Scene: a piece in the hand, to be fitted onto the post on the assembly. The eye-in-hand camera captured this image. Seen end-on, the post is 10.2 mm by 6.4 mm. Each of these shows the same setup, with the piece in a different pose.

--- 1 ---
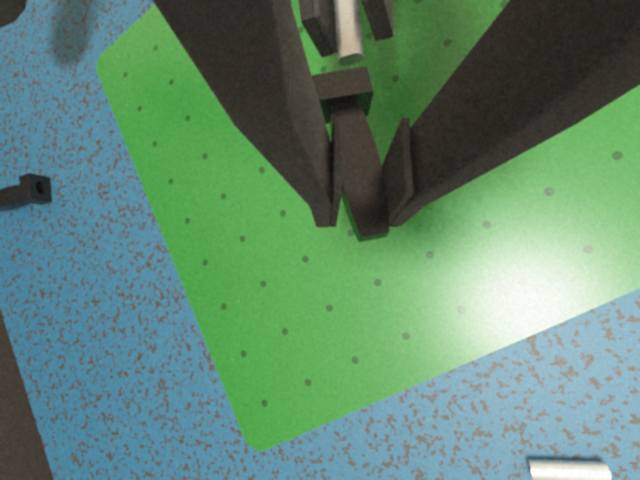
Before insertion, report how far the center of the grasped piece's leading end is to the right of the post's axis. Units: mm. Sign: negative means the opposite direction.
-5.8

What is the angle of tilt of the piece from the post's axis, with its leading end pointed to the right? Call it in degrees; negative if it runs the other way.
-8.5

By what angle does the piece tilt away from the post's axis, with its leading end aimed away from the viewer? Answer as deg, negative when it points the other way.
0.6

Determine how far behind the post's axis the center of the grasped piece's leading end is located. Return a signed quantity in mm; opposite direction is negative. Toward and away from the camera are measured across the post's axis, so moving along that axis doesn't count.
2.1

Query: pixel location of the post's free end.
(350, 59)

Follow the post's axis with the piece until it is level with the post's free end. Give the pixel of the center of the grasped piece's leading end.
(336, 64)

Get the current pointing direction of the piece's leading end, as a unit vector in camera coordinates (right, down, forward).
[-0.19, -0.96, 0.22]

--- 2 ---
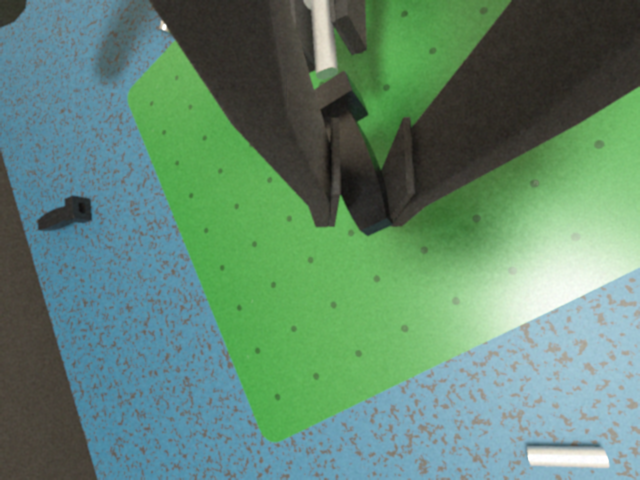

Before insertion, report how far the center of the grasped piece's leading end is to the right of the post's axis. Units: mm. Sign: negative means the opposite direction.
0.9

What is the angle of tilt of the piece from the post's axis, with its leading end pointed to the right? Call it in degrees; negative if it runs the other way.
-11.2

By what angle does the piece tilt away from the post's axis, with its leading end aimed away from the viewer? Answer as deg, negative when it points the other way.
10.1

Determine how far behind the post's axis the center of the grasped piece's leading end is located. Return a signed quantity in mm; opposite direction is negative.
-5.4

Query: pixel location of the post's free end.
(326, 73)

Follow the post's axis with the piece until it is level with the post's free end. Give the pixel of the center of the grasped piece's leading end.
(328, 65)

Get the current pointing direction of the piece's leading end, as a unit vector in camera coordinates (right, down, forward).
[-0.24, -0.88, 0.41]

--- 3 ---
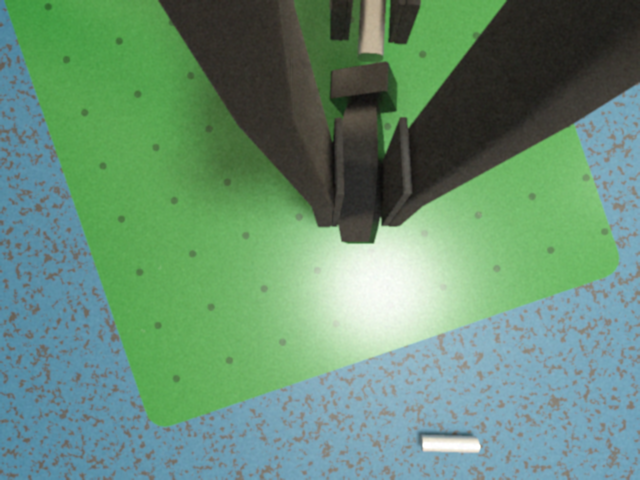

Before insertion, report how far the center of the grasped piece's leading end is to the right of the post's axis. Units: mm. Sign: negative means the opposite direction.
-1.6

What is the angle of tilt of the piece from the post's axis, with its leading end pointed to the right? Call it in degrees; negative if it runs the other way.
-0.6

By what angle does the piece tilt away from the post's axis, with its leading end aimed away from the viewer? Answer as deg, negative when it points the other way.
-0.4

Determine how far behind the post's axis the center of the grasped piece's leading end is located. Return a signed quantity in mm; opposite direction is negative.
-0.2

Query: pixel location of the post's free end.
(370, 57)

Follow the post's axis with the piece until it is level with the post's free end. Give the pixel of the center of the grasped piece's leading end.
(366, 57)

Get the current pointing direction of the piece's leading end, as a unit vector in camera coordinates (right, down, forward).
[0.05, -0.99, 0.10]

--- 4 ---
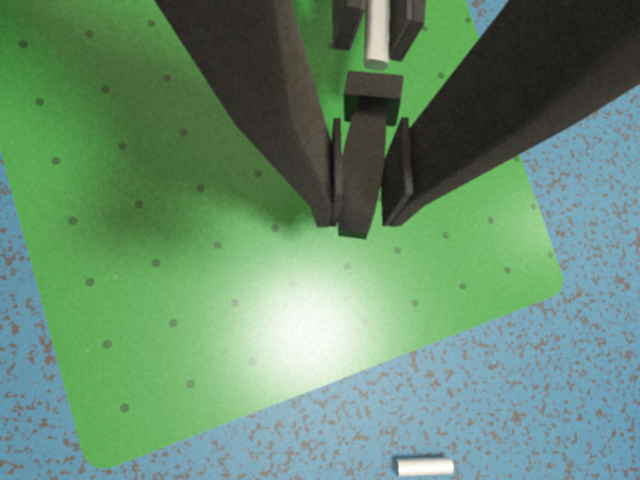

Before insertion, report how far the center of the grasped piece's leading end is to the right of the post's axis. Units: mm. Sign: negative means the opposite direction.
-0.2

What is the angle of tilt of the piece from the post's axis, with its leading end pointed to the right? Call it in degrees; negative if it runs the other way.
5.5

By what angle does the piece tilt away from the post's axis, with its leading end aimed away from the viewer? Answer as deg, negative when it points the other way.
4.3

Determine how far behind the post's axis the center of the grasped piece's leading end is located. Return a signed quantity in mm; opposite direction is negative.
2.5

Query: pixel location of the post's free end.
(375, 64)

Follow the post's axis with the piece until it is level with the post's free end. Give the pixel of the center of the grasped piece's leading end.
(374, 69)

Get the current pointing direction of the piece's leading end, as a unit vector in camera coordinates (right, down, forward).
[0.17, -0.94, 0.30]

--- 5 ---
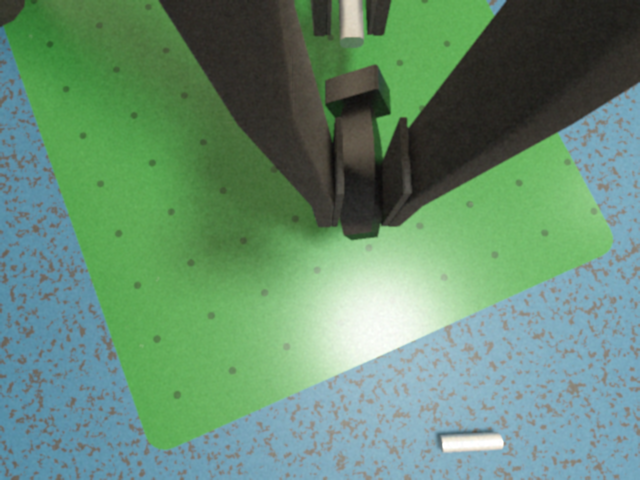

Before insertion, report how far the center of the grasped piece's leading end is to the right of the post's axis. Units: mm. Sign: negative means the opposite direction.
1.8

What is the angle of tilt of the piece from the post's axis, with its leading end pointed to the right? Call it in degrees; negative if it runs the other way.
1.0

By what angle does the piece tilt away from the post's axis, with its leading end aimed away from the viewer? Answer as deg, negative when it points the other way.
2.1

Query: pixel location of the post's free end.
(352, 42)

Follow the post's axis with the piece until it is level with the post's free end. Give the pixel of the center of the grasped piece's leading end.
(356, 42)

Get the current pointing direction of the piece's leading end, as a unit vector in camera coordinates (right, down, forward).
[0.01, -0.96, 0.28]

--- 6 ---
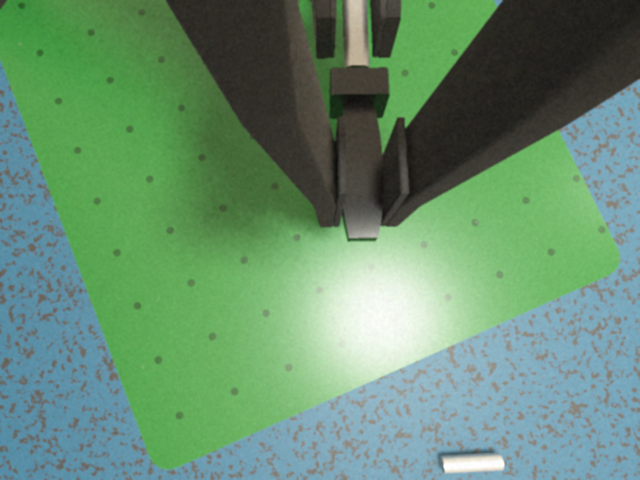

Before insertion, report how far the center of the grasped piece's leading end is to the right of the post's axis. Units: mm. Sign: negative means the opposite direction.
0.0

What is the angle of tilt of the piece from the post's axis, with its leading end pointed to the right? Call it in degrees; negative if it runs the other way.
0.0

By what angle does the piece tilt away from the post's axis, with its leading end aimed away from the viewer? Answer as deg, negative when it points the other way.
0.0

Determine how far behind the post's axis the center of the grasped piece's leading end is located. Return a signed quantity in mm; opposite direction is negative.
0.0

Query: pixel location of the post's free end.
(356, 70)

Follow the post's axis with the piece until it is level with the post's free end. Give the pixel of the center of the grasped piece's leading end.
(356, 70)

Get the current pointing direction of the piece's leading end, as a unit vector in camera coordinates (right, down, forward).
[-0.01, -0.98, 0.19]

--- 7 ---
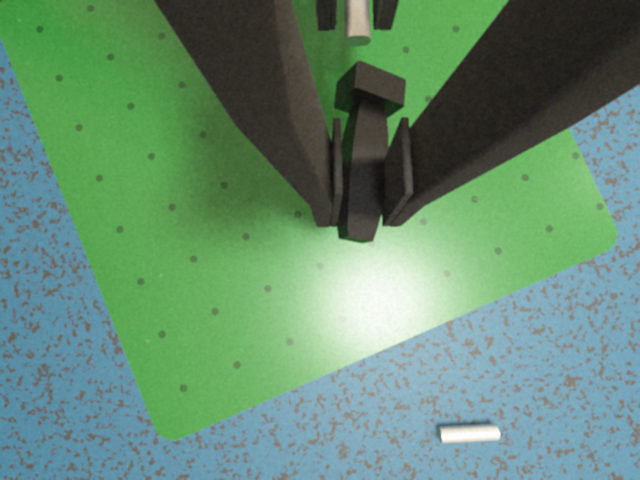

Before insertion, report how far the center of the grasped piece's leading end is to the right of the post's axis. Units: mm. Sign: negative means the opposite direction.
4.5

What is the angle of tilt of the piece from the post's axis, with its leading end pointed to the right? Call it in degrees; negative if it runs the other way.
6.7

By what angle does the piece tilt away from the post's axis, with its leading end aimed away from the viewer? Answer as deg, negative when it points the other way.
1.2

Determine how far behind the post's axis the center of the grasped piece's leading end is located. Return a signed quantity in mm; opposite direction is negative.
0.9

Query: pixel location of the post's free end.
(358, 41)

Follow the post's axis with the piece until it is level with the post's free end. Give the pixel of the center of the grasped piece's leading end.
(369, 41)

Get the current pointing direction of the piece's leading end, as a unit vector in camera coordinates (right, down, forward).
[0.11, -0.98, 0.17]

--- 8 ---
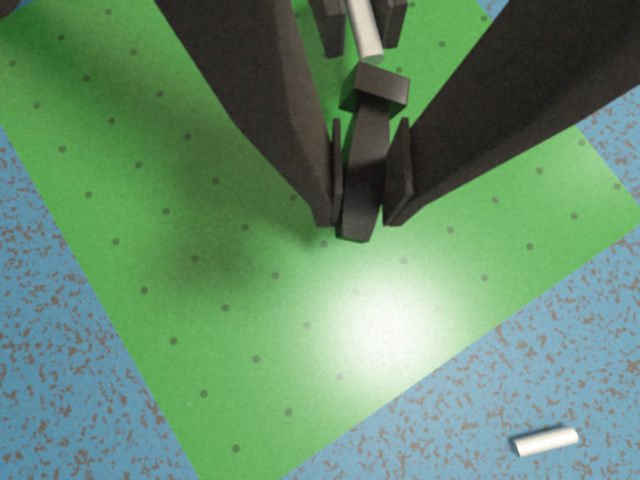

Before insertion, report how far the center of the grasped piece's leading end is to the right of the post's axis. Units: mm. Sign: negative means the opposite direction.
-0.9

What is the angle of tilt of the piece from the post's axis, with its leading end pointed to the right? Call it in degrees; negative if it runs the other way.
20.3

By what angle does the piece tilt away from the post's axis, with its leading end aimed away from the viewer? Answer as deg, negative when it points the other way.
0.0

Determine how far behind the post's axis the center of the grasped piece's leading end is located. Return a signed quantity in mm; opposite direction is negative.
-3.1

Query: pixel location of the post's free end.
(372, 60)

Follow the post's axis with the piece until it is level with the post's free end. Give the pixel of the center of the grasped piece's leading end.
(368, 56)

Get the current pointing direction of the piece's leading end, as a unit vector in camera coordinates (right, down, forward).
[0.16, -0.97, 0.16]
